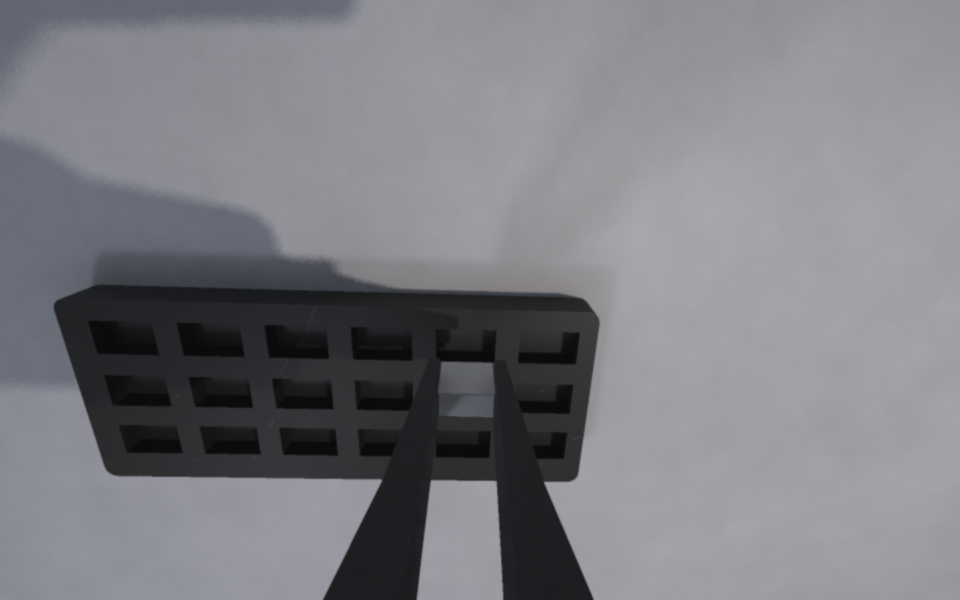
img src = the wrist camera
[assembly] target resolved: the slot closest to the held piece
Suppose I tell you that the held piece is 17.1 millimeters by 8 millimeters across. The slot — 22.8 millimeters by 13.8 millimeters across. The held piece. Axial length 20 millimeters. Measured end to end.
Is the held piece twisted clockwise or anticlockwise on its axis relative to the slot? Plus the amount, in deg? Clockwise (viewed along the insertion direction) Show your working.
Across its leading end, its midline runs from (441, 371) to (491, 372)
Matched to the slot, that would run from (441, 371) to (491, 372)
So it's rolled about 0°
Final answer: 0°
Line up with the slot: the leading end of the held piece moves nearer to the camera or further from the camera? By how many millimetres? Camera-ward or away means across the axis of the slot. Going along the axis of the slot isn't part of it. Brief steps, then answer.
Leading end at (466, 372), slot at (465, 346)
Gap along the axis ≈ 18.4 mm
Pushed straight in, it lands at (467, 348)
Its miss has a component of 2.1 px further from the camera
Scale that way ≈ 2.35 px/mm
Offset = 2.1 / 2.35 = 0.9 mm
Final answer: Nearer, 0.9 mm
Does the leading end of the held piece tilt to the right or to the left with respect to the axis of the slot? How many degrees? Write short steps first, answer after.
Leading end at (466, 372)
20 mm back along its center line: (466, 405)
If it were straight, that would be at (466, 405)
The difference has a component of 0.3 px to the left
At about 3.33 px/mm, that's 0.3 / 3.33 = 0.1 mm
Its tail end leans asin(0.1 / 20) = 0° that way
Final answer: 0°
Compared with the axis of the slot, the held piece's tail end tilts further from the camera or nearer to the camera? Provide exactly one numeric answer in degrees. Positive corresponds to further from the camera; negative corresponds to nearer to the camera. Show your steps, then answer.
Leading end at (466, 372)
20 mm back along its center line: (466, 405)
If it were straight, that would be at (466, 405)
The difference has a component of 0.0 px nearer to the camera
At about 2.85 px/mm, that's 0.0 / 2.85 = 0.0 mm
Its tail end leans asin(0.0 / 20) = 0° that way
Final answer: 0
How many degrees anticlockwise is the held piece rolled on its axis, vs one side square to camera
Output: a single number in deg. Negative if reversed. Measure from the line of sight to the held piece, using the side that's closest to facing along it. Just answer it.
0
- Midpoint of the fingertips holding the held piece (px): (466, 380)
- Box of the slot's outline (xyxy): [435, 328, 496, 362]
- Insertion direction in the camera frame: [-0.02, -0.34, 0.94]
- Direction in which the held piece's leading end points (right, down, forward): [-0.02, -0.34, 0.94]
